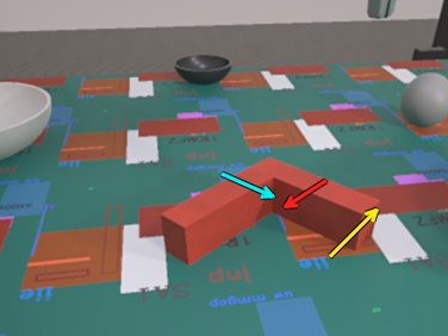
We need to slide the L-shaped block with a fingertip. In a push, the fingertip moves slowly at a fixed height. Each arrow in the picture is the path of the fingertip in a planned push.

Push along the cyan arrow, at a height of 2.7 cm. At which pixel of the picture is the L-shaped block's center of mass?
(268, 206)

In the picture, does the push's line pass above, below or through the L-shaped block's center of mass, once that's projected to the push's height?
Through it

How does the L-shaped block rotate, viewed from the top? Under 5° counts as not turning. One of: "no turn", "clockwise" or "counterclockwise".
no turn
